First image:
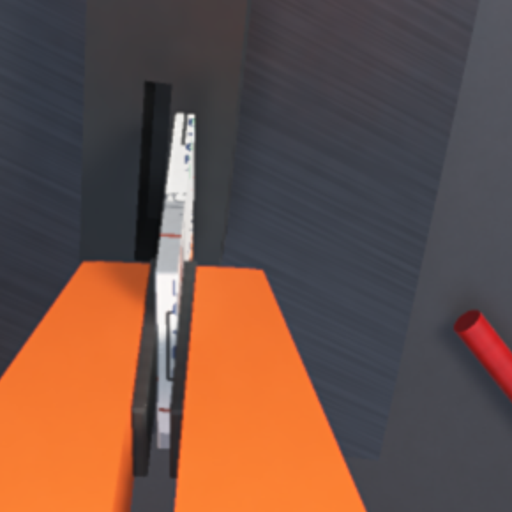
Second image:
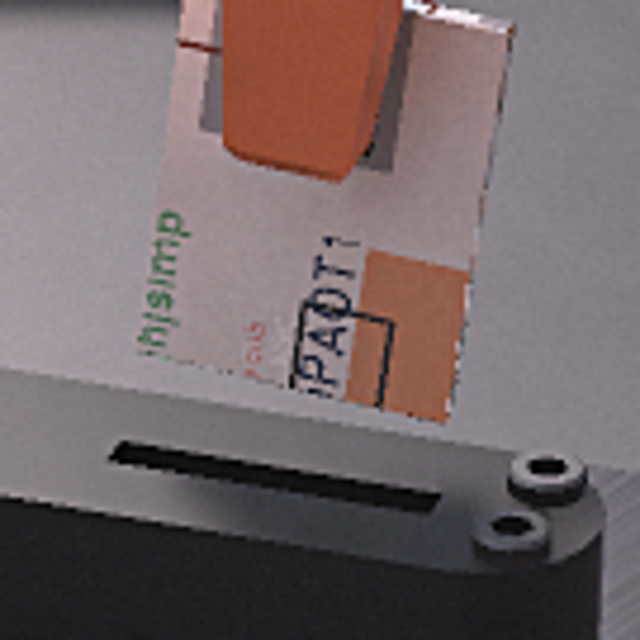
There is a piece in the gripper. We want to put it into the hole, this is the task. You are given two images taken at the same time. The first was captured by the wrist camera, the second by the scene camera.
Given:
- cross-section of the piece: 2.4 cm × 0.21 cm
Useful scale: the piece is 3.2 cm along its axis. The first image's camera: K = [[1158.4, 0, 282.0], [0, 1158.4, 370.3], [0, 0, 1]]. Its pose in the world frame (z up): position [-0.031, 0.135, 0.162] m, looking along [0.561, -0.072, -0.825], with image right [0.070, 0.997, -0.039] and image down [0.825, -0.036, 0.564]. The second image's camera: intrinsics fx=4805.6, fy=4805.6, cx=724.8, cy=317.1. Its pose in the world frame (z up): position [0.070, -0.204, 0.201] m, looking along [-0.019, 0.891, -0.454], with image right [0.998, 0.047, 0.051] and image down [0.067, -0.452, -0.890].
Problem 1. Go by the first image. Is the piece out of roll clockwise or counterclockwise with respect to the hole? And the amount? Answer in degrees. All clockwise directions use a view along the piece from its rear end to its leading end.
3° counterclockwise

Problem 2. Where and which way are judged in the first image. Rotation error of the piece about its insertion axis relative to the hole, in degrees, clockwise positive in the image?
-3

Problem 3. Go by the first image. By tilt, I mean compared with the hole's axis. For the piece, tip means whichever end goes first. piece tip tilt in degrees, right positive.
-4

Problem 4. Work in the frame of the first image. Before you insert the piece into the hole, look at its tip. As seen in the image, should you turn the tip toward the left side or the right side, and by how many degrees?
The right side, 4 degrees

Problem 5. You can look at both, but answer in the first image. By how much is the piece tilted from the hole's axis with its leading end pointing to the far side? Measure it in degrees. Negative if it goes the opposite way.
-5

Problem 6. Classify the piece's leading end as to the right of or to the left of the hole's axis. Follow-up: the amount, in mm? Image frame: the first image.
5 mm right

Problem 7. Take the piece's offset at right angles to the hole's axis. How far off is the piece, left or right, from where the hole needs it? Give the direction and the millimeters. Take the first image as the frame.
5 mm right
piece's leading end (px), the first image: (184, 199)
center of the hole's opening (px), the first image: (152, 176)
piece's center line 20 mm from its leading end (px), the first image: (174, 297)
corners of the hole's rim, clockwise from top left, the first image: (144, 80), (172, 84), (159, 263), (134, 260)
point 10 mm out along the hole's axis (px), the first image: (141, 211)
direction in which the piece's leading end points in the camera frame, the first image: [-0.01, -0.65, 0.76]
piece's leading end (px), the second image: (293, 383)
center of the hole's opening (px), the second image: (273, 477)
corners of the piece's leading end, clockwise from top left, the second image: (144, 341), (451, 414), (444, 425), (136, 352)
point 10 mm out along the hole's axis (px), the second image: (274, 359)
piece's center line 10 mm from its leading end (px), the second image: (311, 263)
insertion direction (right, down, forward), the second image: [-0.05, 0.89, 0.45]
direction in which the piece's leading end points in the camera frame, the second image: [-0.17, 0.89, 0.42]
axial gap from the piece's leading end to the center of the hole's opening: 6 mm
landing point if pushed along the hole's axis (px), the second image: (293, 448)
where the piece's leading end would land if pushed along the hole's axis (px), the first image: (189, 180)
